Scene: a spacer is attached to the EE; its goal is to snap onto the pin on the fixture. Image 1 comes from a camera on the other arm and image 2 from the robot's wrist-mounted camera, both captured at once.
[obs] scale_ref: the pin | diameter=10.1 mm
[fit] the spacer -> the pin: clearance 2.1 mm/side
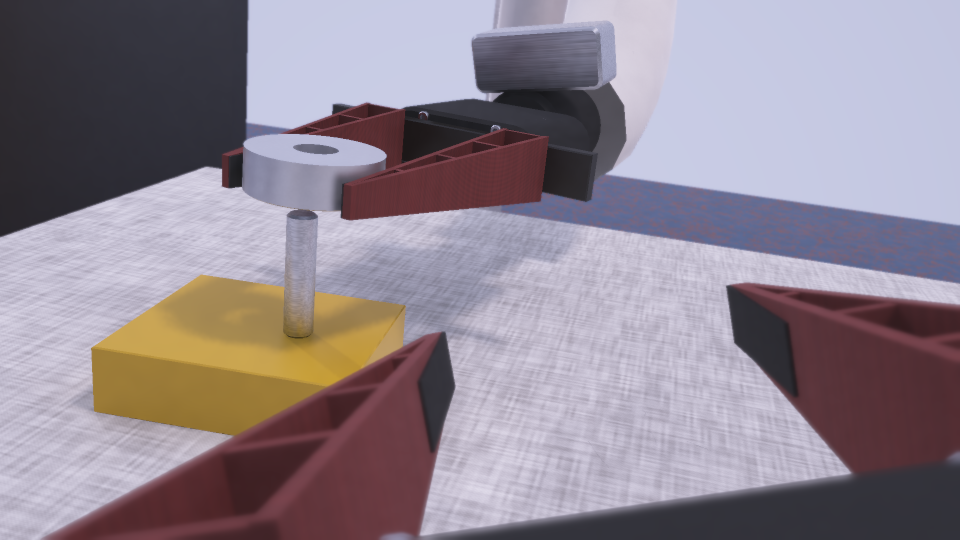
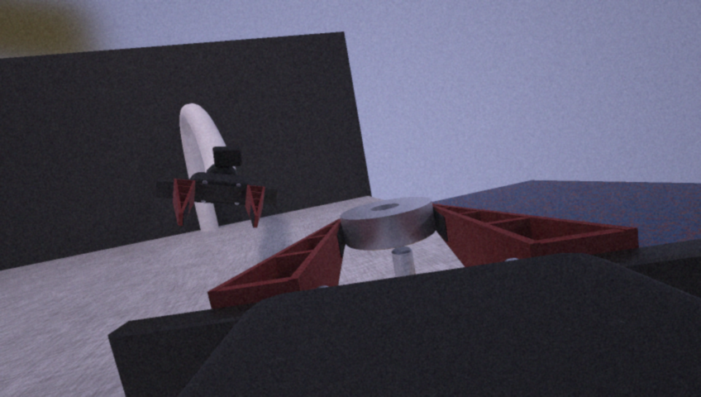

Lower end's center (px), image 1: (313, 192)
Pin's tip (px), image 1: (302, 213)
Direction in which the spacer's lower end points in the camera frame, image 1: [-0.12, 0.94, 0.32]
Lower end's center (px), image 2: (389, 234)
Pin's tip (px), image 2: (401, 249)
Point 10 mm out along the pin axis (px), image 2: (398, 229)
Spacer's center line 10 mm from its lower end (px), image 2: (386, 215)
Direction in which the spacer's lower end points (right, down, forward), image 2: [0.20, 0.97, 0.12]
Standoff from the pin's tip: 8.0 mm
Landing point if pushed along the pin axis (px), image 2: (392, 250)
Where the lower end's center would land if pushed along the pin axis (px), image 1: (312, 216)

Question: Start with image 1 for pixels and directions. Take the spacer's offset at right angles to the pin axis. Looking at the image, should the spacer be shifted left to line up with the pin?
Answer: Yes

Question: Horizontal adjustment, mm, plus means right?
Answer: -3.2 mm

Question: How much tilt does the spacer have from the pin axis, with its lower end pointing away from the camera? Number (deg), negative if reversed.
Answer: 1
